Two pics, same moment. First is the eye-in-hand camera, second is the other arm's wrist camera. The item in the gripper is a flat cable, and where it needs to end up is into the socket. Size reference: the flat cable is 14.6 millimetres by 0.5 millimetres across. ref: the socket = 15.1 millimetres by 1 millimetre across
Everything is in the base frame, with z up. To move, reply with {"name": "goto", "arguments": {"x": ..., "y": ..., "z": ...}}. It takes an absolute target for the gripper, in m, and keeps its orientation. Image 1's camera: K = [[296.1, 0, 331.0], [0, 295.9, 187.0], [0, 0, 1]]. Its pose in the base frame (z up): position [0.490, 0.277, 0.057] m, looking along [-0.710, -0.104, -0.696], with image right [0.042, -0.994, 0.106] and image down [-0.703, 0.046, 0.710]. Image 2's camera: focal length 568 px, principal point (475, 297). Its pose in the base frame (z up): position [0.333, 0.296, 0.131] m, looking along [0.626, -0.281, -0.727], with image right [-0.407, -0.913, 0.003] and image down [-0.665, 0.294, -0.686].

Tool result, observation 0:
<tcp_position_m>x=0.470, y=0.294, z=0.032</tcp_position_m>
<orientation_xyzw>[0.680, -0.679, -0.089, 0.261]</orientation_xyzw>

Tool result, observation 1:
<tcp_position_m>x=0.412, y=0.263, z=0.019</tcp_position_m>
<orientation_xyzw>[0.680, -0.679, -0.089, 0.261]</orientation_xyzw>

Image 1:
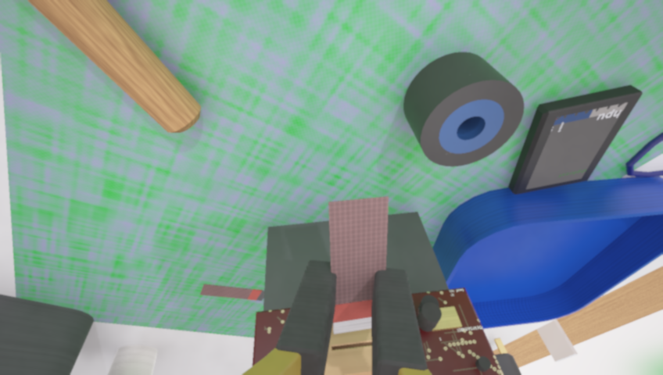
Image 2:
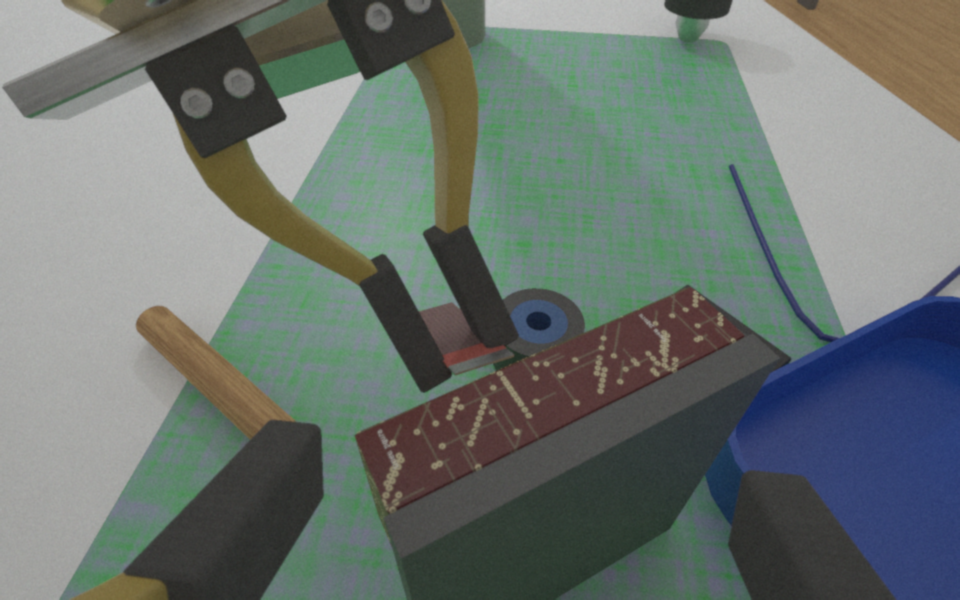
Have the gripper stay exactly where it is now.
{"name": "goto", "arguments": {"x": 0.412, "y": 0.263, "z": 0.019}}

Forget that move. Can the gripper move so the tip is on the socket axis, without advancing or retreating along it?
{"name": "goto", "arguments": {"x": 0.412, "y": 0.264, "z": 0.021}}

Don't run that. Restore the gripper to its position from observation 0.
{"name": "goto", "arguments": {"x": 0.470, "y": 0.294, "z": 0.032}}
